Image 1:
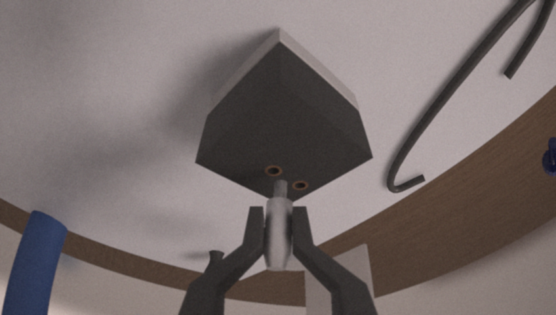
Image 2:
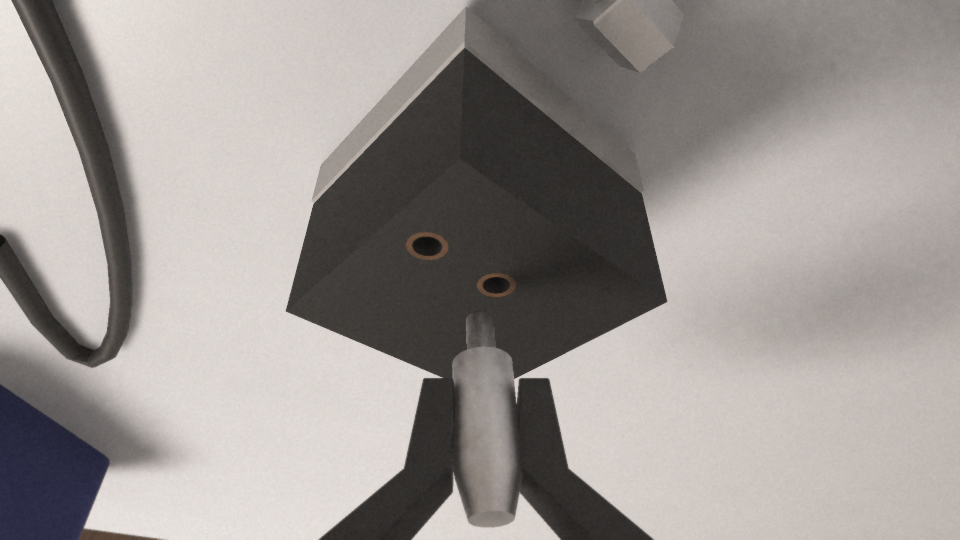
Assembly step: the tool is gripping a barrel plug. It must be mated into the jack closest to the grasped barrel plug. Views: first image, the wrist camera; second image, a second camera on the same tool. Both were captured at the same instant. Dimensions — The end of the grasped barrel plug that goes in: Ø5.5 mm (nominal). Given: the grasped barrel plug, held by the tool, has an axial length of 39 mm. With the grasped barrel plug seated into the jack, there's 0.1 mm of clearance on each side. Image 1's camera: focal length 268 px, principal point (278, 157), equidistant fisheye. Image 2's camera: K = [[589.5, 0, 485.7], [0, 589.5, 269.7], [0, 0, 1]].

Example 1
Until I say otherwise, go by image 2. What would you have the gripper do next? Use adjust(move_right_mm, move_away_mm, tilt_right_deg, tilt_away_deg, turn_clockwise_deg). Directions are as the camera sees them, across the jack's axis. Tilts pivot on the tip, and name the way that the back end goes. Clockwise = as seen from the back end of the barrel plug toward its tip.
adjust(3.4, -1.2, -3, 3, 0)
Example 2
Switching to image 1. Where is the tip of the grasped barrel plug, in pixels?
(280, 181)
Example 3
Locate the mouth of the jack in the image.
(273, 170)
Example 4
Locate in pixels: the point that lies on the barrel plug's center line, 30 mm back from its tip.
(277, 246)
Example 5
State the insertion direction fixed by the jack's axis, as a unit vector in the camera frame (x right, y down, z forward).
[0.00, -0.77, 0.64]
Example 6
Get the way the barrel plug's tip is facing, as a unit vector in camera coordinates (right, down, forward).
[0.05, -0.80, 0.60]
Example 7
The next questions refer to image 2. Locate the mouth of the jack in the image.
(496, 285)
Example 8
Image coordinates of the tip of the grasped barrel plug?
(479, 316)
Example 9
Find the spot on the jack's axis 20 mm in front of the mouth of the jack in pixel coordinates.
(497, 372)
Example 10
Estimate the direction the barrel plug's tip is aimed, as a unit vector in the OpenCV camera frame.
[-0.05, -0.75, 0.66]
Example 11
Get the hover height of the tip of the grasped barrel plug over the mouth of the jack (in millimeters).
7 mm
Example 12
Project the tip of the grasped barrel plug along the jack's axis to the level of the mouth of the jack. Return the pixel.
(479, 288)
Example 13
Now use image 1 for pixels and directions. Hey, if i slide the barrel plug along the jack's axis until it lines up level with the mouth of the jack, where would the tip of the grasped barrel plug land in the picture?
(280, 169)
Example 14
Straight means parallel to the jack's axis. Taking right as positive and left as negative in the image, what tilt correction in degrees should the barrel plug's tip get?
-3.1°
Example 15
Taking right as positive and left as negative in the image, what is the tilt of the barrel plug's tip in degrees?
3.1°
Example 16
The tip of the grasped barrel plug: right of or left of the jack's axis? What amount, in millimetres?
Right, 3 mm
